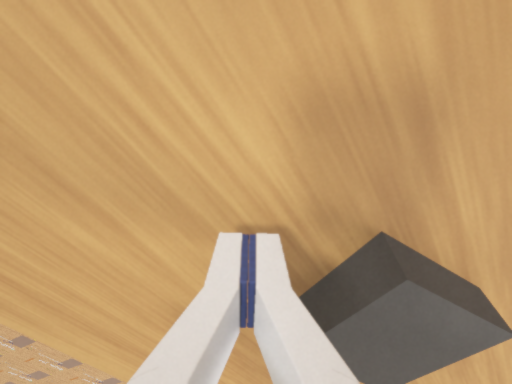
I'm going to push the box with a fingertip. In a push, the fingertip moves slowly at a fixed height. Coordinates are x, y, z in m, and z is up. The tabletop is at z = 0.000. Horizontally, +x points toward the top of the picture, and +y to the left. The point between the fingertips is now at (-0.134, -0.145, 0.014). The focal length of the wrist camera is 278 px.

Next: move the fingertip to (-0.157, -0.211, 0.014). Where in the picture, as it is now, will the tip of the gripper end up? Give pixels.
(416, 298)

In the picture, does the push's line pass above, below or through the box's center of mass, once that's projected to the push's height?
Above it

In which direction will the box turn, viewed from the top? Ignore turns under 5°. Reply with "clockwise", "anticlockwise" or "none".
clockwise
